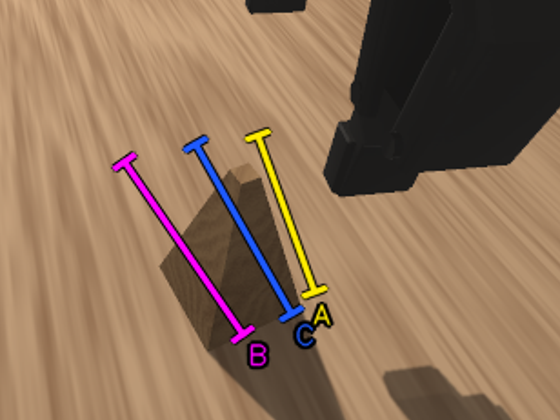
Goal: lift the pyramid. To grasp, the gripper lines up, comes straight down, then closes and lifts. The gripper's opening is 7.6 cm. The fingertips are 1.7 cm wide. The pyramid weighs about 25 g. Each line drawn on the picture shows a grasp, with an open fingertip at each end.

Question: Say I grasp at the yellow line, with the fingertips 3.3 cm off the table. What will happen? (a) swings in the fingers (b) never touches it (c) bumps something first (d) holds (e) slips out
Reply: e
